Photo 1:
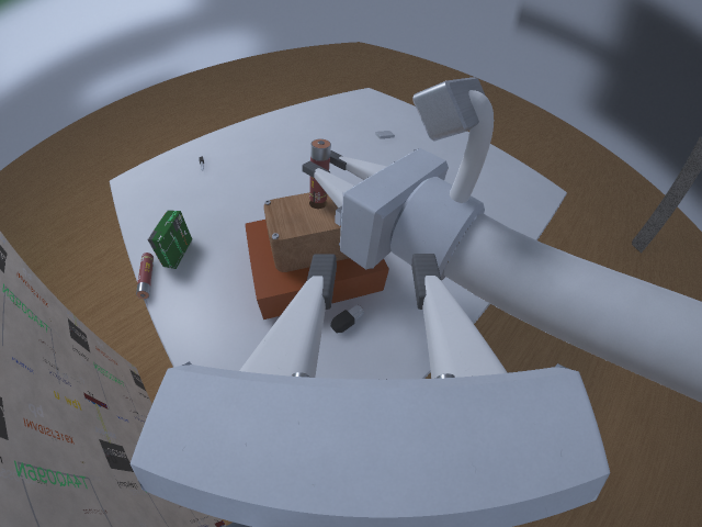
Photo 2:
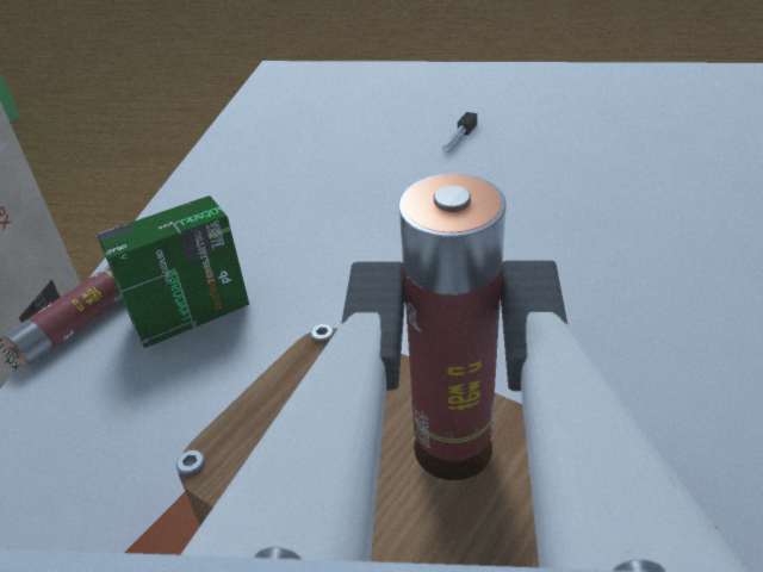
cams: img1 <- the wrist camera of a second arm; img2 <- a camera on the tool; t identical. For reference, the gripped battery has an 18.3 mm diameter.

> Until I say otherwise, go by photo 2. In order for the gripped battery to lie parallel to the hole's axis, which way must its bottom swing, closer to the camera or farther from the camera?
Closer
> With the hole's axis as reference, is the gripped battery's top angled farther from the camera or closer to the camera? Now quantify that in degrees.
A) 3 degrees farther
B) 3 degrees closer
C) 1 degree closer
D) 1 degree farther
B
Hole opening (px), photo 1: [318, 203]
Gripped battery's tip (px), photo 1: [318, 197]
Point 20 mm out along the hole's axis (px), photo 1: [318, 187]
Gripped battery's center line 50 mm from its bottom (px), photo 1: [320, 157]
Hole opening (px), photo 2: [452, 447]
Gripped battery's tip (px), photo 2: [452, 428]
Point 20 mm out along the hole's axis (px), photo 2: [452, 391]
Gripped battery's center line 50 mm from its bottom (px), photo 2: [452, 267]
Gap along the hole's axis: 7.4 mm
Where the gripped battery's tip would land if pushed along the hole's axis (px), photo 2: [453, 447]
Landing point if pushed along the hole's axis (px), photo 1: [318, 203]
